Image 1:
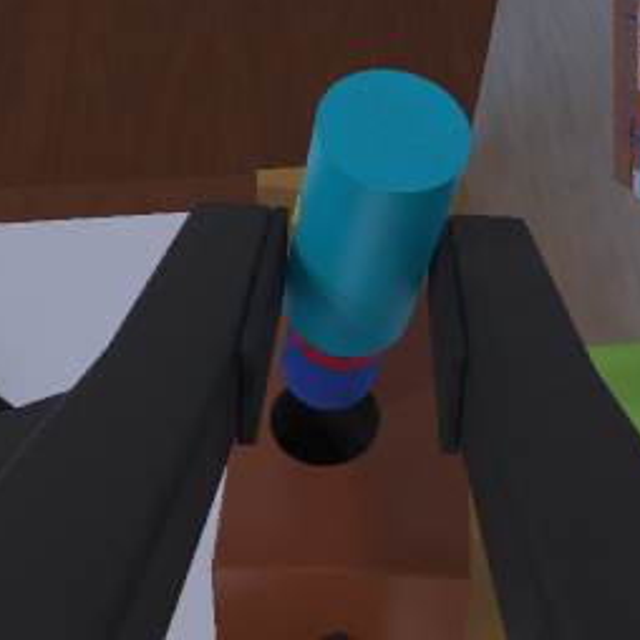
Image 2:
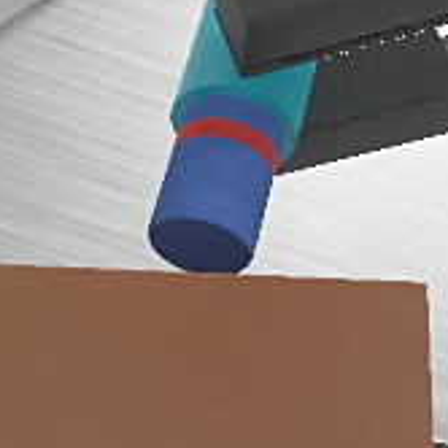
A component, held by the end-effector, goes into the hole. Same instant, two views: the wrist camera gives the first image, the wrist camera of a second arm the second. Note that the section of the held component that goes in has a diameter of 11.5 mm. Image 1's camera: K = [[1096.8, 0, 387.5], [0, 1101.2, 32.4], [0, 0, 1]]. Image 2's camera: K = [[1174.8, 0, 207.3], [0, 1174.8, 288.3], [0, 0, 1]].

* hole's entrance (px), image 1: (325,417)
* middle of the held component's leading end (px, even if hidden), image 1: (327,366)
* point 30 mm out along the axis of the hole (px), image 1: (329,239)
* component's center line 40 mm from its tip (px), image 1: (383,165)
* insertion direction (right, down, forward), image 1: [-0.05, 0.83, 0.55]
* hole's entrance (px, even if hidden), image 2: (214,313)
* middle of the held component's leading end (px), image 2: (199,248)
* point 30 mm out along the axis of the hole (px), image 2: (222,63)
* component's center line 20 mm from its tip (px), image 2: (240,102)
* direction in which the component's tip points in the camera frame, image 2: [-0.23, 0.84, -0.49]
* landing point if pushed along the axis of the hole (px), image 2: (196,313)
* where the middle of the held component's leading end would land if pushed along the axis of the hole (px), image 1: (326,405)
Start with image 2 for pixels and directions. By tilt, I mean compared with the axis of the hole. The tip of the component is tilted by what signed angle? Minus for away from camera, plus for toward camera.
+8°
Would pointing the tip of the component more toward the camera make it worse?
Yes
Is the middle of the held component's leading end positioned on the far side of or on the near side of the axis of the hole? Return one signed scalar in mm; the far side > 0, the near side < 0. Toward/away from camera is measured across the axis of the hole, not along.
0
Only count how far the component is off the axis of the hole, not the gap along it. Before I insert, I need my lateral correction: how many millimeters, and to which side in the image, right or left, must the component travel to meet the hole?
2 mm, right
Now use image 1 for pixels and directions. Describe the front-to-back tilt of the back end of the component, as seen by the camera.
Leaning toward the camera
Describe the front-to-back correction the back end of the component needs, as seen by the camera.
Leaning away from the camera
